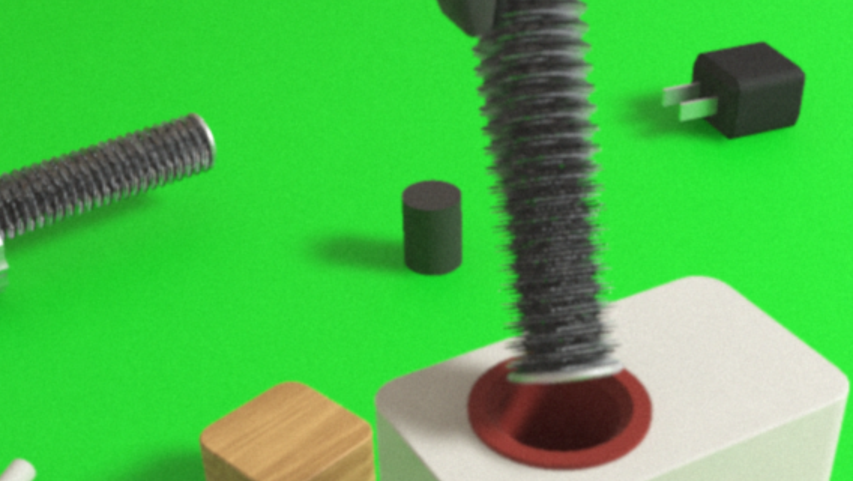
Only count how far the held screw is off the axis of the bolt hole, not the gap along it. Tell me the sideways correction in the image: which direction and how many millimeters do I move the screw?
Left, 0.8 mm
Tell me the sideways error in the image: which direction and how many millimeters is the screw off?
Right, 0.8 mm
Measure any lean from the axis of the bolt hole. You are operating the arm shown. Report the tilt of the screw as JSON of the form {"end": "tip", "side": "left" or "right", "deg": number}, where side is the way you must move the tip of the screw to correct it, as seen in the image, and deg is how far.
{"end": "tip", "side": "left", "deg": 8.6}
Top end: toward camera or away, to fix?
toward
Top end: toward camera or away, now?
away
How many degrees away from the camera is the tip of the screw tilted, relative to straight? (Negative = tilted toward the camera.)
-32.6°
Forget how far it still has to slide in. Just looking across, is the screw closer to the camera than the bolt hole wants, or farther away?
closer
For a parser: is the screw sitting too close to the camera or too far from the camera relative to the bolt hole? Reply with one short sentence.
It is too close to the camera.
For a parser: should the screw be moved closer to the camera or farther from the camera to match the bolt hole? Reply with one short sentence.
It should be moved farther from the camera.
